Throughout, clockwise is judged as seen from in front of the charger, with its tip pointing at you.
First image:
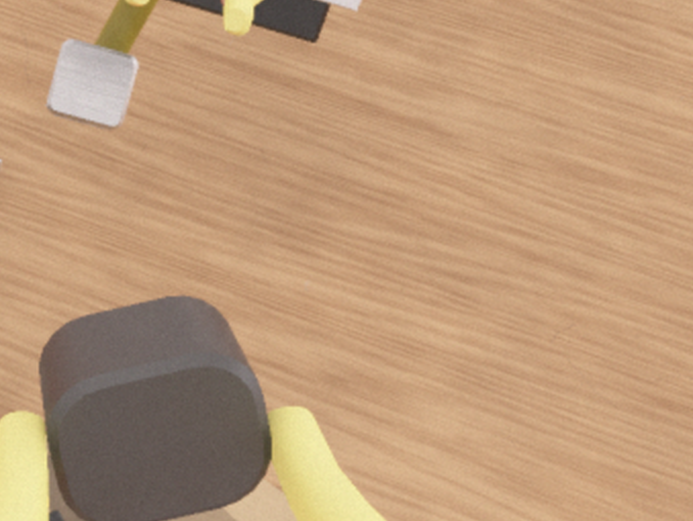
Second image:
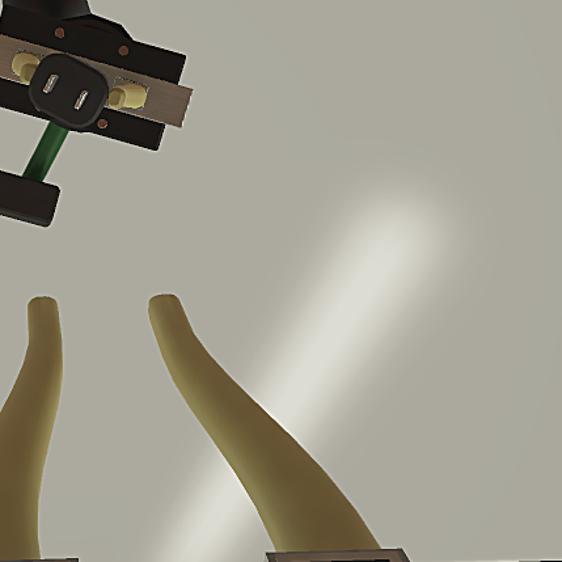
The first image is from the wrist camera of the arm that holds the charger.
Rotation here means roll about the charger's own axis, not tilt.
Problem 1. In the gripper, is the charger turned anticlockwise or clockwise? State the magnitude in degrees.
12.1° clockwise
